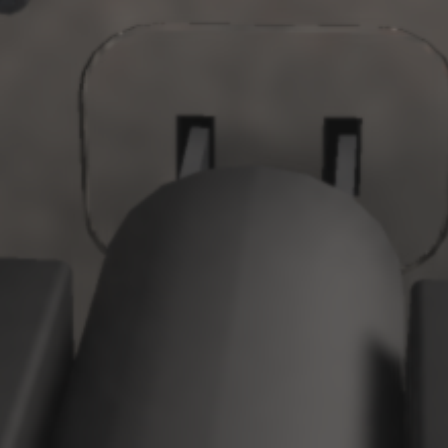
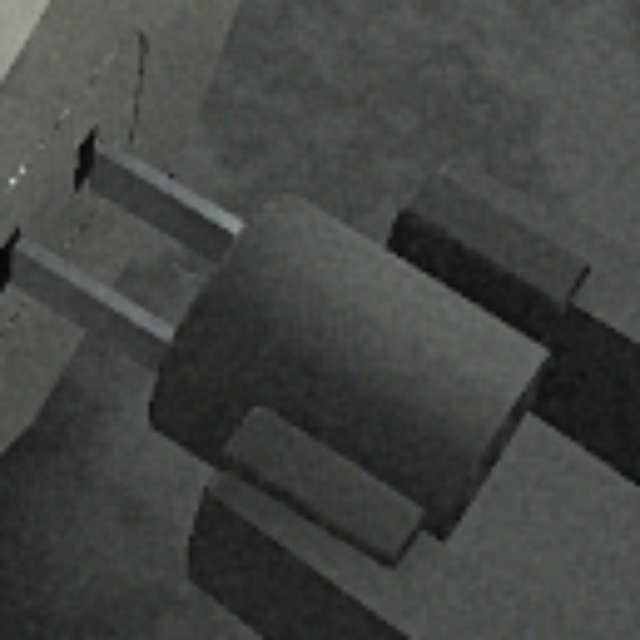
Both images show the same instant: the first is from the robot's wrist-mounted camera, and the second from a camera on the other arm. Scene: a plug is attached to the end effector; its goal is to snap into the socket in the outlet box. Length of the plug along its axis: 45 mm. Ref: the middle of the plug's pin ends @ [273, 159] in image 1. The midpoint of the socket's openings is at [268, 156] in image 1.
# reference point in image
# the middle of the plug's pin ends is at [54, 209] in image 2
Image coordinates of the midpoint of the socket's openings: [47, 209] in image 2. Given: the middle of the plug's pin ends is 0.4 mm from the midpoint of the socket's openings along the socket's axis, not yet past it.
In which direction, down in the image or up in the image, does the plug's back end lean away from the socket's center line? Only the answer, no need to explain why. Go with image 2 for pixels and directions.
down
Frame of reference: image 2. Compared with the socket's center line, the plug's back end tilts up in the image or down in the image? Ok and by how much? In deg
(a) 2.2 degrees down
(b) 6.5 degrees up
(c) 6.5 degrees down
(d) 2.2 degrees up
a
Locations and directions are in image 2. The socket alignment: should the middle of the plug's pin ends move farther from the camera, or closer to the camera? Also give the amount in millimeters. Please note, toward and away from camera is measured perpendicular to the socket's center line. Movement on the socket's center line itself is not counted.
0 mm
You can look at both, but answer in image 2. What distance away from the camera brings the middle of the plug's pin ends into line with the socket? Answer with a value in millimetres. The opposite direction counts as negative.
0
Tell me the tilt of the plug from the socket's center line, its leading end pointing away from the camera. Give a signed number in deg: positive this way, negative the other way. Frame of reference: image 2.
0.9
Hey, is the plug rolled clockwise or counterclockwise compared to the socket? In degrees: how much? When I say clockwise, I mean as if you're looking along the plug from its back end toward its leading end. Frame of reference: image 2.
clockwise, 1.0 degrees
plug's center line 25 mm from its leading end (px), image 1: [242, 378]
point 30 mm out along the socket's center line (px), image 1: [246, 428]
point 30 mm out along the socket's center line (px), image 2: [340, 376]
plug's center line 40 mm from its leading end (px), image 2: [437, 448]
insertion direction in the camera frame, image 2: [-0.83, -0.51, 0.25]
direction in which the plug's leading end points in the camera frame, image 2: [-0.80, -0.54, 0.26]
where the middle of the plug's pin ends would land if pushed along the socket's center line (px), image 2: [50, 206]
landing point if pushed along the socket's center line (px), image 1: [273, 156]
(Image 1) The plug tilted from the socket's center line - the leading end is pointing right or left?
right
